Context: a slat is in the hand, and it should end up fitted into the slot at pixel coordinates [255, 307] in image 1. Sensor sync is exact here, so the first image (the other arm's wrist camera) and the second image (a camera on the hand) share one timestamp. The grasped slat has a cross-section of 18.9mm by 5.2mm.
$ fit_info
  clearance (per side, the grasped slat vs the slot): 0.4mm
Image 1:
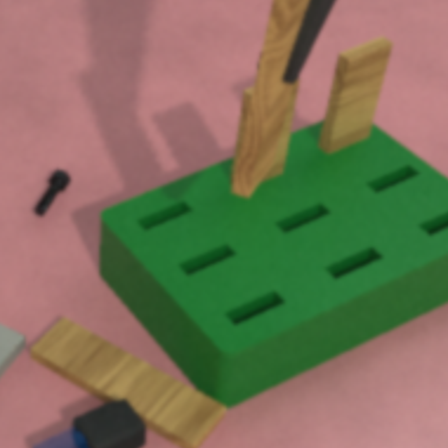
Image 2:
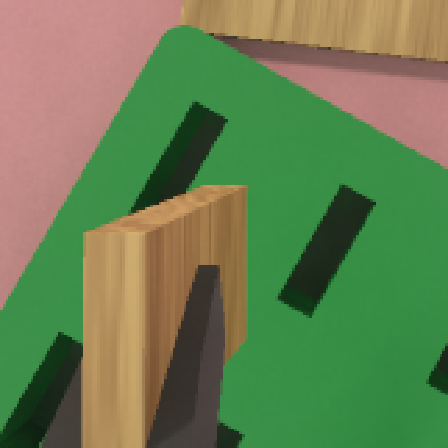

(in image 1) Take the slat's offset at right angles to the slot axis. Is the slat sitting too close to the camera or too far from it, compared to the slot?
Too far
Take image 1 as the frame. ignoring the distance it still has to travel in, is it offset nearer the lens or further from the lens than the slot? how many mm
further from the lens, 13.9 mm
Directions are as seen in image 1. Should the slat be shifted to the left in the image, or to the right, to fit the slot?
It should be shifted to the right.
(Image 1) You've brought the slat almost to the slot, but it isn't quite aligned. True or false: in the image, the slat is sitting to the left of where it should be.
True
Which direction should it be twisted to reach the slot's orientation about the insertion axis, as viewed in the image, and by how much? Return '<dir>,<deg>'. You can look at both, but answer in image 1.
clockwise,29
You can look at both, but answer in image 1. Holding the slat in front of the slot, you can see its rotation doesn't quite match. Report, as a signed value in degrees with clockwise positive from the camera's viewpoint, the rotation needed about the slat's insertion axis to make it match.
+29 degrees
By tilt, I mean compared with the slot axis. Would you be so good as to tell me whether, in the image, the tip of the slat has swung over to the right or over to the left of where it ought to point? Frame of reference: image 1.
It has swung 3° over to the left.
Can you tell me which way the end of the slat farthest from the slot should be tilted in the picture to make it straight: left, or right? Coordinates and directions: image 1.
Left
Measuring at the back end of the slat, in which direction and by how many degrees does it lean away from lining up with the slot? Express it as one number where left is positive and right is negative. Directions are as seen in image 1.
-3°
